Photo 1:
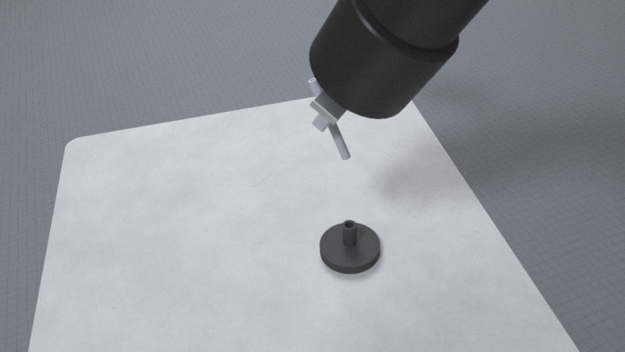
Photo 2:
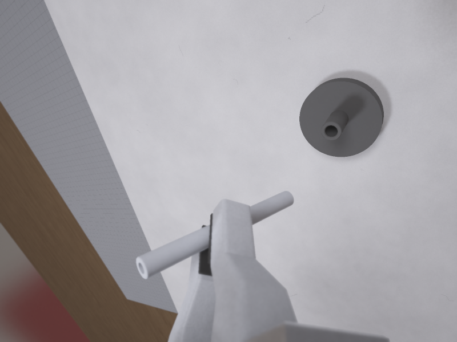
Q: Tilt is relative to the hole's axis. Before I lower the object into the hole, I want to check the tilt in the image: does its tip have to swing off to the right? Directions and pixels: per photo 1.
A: No

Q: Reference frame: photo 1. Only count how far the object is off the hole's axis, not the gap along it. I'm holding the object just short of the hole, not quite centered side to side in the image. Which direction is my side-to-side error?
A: Leftward.

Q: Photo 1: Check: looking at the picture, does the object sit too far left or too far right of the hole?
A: Too far left

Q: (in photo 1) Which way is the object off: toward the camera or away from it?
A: Toward the camera, 1.3 mm.

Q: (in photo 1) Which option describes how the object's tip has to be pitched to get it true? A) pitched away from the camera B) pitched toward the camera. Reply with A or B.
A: A

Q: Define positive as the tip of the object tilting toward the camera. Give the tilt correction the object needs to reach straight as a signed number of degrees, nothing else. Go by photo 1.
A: -8

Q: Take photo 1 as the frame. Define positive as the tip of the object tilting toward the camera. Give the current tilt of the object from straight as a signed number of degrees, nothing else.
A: 8
